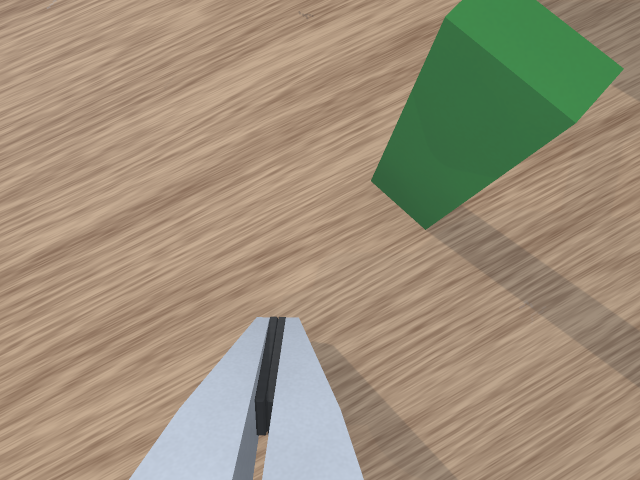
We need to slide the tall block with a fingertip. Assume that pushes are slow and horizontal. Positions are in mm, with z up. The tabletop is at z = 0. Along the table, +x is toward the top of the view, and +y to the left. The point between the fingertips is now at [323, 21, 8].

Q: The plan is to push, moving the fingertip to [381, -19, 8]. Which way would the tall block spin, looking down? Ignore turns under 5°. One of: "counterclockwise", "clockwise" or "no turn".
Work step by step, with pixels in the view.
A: The push goes from [278, 331] to [403, 149].
In the view, it goes mostly up.
The center of mass is at [447, 147]. Projected to the push's height, it's at [415, 186].
The push's line passes left of the center of mass.
Pushing up, left of the center of mass, turns it clockwise.
Answer: clockwise

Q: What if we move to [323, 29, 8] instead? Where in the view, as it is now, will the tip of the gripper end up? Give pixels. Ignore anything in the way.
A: [252, 331]

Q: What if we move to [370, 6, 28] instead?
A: [329, 155]

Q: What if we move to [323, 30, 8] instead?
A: [249, 330]

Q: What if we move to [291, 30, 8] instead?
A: [247, 442]

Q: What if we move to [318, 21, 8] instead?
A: [278, 345]
